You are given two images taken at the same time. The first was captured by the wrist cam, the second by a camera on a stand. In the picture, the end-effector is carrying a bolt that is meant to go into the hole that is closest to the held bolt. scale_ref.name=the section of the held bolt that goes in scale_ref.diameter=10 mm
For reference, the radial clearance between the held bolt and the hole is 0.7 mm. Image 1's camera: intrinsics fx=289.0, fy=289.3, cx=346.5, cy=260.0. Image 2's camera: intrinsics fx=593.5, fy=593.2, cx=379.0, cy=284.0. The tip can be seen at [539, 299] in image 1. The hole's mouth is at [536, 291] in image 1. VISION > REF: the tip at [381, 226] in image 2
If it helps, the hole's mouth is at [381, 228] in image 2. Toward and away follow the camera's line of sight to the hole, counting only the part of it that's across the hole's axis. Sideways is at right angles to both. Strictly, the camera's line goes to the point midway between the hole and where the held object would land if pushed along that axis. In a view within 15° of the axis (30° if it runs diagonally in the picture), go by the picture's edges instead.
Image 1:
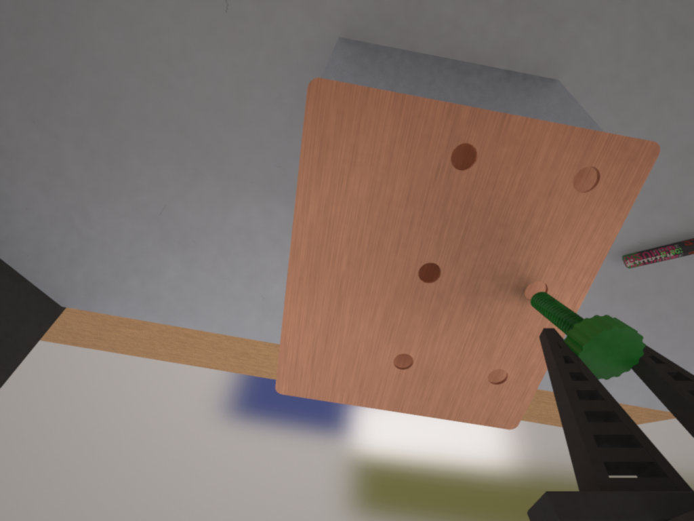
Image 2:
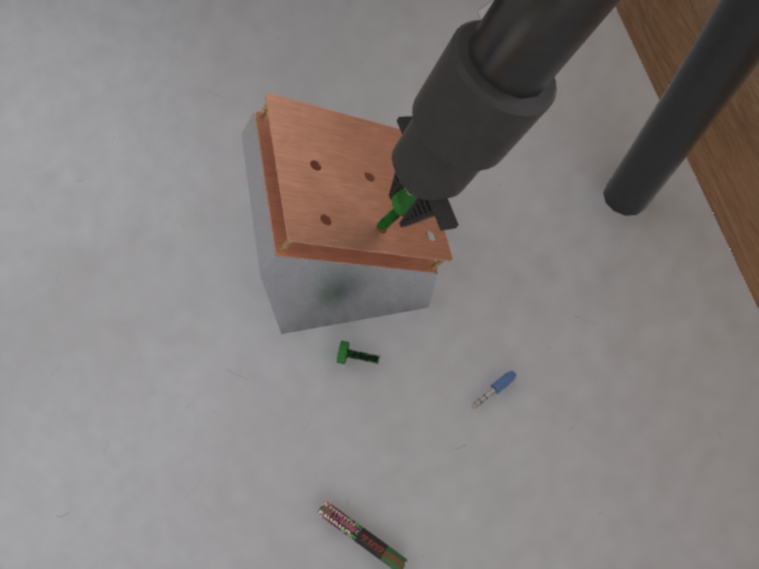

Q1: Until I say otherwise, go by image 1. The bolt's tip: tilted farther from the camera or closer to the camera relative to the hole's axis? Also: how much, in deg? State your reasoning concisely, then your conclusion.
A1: Tip at [539, 299]
30 mm back along its center line: [585, 334]
If it were straight, that would be at [582, 334]
The difference has a component of 1.5 px farther from the camera
At about 2.03 px/mm, that's 1.5 / 2.03 = 0.7 mm
Its tail end leans asin(0.7 / 30) = 1° that way, so its tip points closer to the camera
=> 1° closer
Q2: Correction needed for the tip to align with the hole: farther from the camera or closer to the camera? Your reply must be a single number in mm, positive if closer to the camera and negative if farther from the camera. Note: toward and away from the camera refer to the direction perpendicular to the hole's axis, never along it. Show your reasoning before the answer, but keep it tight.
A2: Image 1: tip at [539, 299], hole at [536, 291]
Image 2: tip at [381, 226], hole at [381, 228]
Let g be the gap along the axis, d the offset away from image 1's camera, and s the offset downward in image 1
s ≈ 2.2 mm
In image 1 it looks 3.8 mm out along the axis: 0.64 g + 0.77 d - 0.01 s = 3.8
In image 2 it looks 0.7 mm out along the axis: 0.74 g - 0.62 d - 0.25 s = 0.7
Solving: g = 3.4 mm, d = 2.1 mm
=> 2.1
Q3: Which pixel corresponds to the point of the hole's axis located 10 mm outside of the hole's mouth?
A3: [548, 300]
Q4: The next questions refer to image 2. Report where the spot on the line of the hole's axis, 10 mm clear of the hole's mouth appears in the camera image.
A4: [387, 222]
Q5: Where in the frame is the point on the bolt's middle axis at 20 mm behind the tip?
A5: [393, 214]
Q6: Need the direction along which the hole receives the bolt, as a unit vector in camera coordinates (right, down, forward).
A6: [-0.53, 0.45, 0.72]
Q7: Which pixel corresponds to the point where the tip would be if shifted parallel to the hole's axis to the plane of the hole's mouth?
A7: [379, 228]
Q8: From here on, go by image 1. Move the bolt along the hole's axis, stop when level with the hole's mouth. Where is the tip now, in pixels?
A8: [535, 296]
